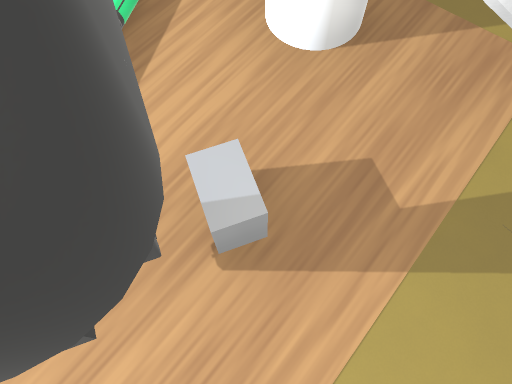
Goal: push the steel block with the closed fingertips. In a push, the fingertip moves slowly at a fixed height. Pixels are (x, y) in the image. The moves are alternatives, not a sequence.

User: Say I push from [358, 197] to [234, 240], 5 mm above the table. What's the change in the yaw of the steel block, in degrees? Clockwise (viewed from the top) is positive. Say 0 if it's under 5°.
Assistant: 49

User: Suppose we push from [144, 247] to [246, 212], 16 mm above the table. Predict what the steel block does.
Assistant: It slides, and turns counterclockwise by about 25° (seen from above).

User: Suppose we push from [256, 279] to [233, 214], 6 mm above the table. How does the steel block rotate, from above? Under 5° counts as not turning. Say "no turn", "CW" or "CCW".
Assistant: no turn

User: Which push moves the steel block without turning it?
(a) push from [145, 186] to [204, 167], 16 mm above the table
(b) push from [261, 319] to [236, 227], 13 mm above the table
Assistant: (b)

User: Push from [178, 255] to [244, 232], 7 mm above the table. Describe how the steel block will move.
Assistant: It slides, and turns counterclockwise by about 45° (seen from above).

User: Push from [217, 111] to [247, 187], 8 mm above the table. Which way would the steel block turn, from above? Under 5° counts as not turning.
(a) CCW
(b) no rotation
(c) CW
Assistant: c

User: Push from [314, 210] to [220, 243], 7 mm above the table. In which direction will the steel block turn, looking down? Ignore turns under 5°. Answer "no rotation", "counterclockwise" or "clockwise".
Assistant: clockwise

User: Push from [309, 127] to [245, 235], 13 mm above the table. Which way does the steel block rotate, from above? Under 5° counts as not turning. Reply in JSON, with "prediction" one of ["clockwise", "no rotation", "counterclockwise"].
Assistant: {"prediction": "clockwise"}

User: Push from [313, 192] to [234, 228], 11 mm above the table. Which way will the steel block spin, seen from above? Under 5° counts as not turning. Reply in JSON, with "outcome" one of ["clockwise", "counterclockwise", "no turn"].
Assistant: {"outcome": "clockwise"}

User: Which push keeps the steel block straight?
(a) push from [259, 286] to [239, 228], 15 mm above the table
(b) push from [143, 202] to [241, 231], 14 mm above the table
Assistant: (a)
